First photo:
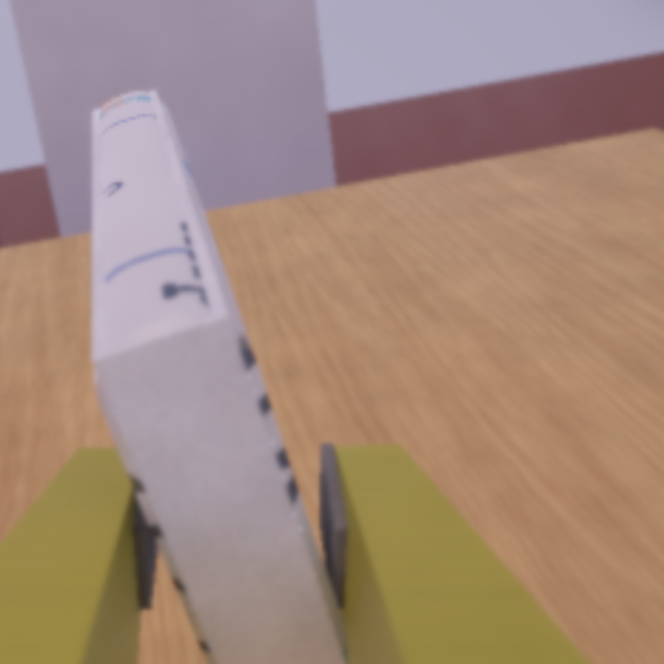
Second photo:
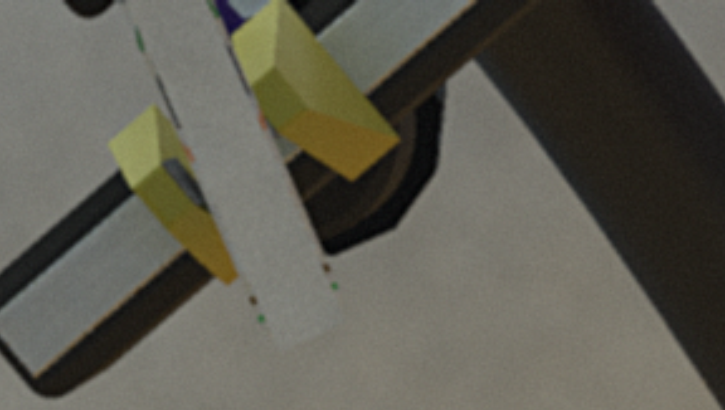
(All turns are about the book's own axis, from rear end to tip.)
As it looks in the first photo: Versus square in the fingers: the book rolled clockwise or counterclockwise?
Counterclockwise
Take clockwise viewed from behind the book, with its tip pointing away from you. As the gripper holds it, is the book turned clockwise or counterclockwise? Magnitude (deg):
16.4° counterclockwise
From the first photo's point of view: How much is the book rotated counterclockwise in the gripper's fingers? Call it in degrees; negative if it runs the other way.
16.4
